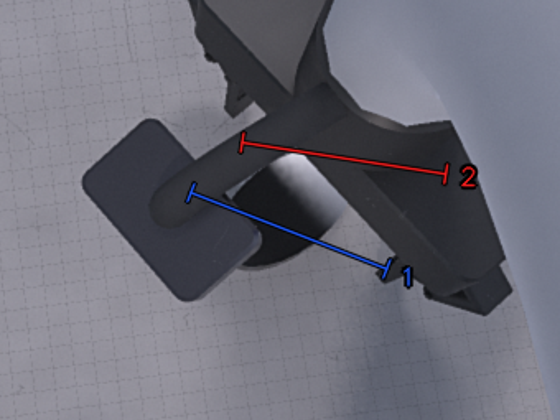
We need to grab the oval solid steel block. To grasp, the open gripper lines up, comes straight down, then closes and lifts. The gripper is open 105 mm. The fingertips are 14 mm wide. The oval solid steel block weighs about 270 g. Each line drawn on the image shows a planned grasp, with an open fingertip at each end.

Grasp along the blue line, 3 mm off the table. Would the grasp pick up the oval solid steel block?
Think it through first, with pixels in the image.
Open fingertips: [190, 192] and [386, 268]
Way in: clear.
The fingers overlap it by 10 mm from their tips.
Width at the pads: 49 mm
Once gripped, the pads press on it about 10° from head-on.
Weight: about 270 g
Center of mass: [284, 209], 9 mm horizontally from the middle of where it's gripped
The pads can hold that.
Answer: Yes
